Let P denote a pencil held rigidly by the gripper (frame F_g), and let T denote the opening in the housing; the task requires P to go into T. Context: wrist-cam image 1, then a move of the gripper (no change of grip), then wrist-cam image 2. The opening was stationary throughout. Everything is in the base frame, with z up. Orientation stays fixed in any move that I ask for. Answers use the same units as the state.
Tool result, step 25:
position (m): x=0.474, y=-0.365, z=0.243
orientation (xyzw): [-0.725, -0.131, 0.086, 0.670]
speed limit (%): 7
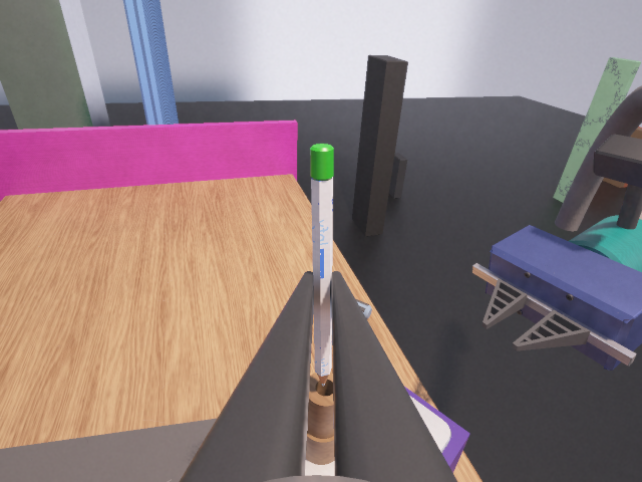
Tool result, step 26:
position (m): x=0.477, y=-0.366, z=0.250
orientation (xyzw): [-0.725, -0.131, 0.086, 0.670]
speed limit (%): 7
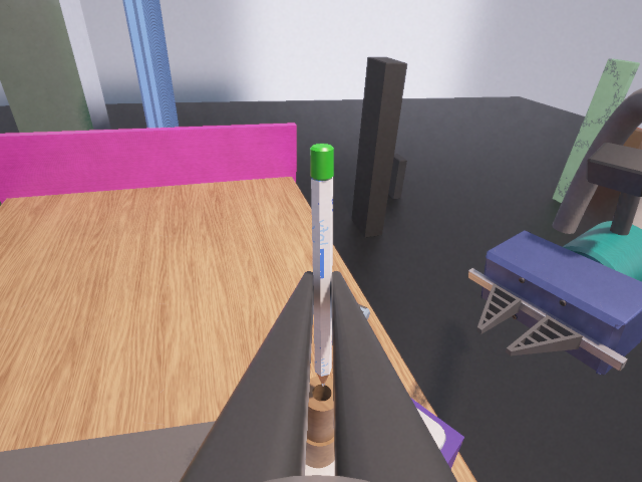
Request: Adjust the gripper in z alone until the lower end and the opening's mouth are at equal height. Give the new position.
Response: x=0.477, y=-0.366, z=0.239
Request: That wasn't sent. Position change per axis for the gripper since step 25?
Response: x=0.003, y=-0.001, z=0.007
